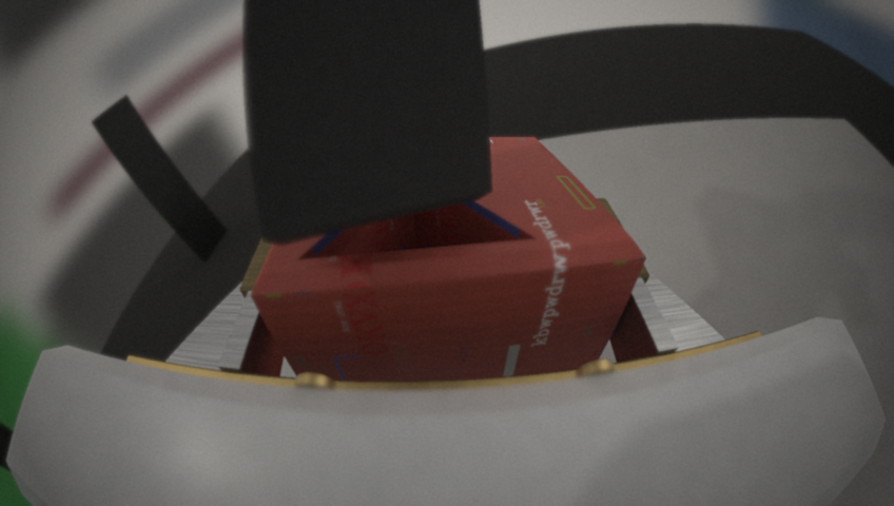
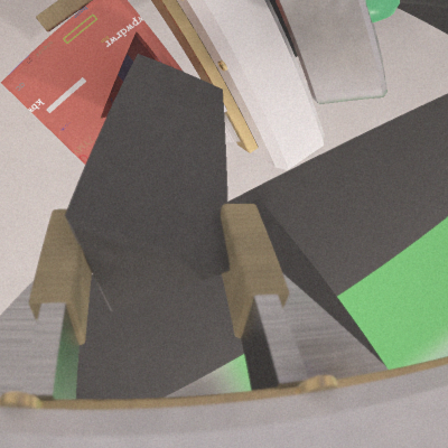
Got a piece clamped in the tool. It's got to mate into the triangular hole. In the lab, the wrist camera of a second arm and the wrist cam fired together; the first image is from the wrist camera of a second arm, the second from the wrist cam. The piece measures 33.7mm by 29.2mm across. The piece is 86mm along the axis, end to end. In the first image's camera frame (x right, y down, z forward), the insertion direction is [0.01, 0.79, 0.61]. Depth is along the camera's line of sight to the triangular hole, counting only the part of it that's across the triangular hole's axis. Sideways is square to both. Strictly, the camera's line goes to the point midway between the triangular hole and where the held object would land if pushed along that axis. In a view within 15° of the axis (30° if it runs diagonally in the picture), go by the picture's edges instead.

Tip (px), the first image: (365, 211)
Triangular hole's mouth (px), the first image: (413, 212)
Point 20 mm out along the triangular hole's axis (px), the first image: (405, 98)
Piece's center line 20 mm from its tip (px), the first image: (353, 78)
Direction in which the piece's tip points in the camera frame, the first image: [0.07, 0.95, 0.32]
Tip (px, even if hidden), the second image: (171, 90)
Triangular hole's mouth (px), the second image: (143, 84)
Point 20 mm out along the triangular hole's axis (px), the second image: (150, 96)
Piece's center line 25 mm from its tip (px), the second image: (164, 122)
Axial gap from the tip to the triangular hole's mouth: 0.0050 m
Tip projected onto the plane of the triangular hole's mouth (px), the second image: (168, 87)
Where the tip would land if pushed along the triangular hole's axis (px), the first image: (370, 238)

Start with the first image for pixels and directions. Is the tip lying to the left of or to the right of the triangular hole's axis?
Left

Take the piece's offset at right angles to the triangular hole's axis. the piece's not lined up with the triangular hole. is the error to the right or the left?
to the left

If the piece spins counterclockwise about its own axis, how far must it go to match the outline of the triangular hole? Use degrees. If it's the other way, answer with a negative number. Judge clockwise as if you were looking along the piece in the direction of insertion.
-32

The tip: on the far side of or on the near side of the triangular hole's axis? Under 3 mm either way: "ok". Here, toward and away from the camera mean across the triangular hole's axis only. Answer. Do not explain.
Near side

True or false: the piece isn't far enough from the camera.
True

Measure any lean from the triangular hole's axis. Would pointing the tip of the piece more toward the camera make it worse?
Yes
